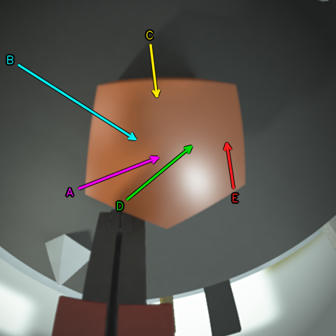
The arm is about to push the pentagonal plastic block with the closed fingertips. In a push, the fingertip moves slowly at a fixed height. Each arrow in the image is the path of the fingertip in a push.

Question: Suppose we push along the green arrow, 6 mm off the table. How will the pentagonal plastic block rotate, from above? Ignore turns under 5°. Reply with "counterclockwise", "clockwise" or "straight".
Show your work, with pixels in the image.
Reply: The push goes from (127, 199) to (191, 146).
In the image, it goes mostly right.
The center of mass is at (163, 142). Projected to the push's height, it's at (160, 132).
The push's line passes below the center of mass.
Pushing right, below the center of mass, turns it counterclockwise.
Answer: counterclockwise
